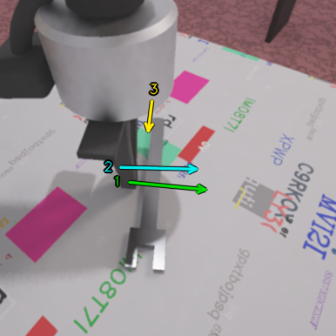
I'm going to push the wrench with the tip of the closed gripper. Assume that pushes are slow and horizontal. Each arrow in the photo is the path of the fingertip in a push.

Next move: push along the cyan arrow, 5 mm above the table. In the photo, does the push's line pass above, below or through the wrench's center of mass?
Above it

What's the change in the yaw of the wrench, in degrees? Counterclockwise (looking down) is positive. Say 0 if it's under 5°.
-38
